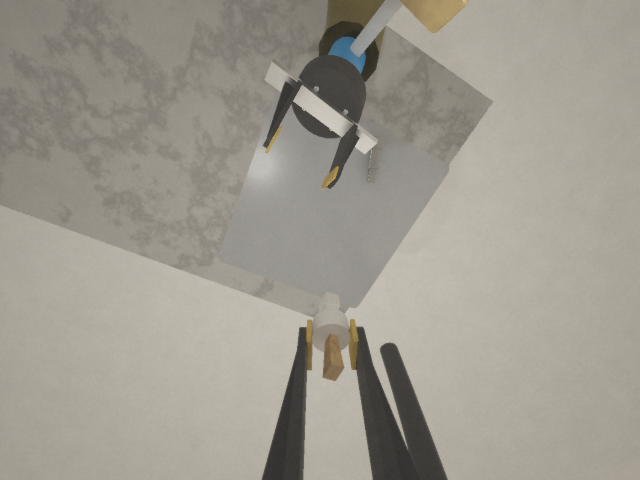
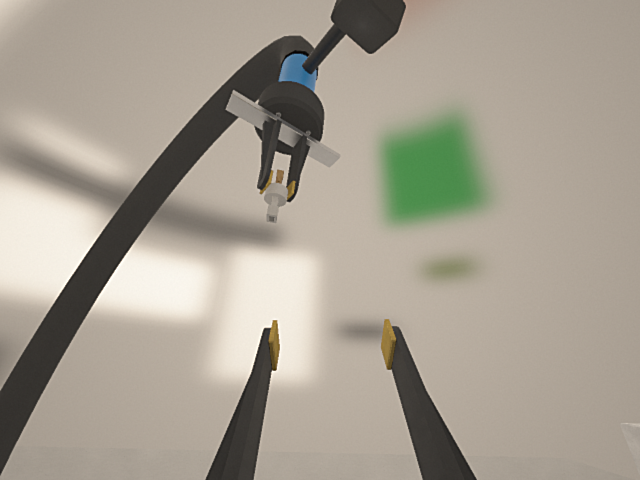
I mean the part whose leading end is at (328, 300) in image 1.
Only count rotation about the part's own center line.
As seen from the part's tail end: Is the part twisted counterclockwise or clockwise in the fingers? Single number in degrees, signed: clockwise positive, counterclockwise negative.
23
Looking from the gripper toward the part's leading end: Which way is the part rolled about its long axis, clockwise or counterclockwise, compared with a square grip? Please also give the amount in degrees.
clockwise, 23°
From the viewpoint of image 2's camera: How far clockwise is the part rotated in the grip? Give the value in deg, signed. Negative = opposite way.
-23
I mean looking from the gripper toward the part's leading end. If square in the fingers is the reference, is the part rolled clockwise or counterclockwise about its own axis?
clockwise
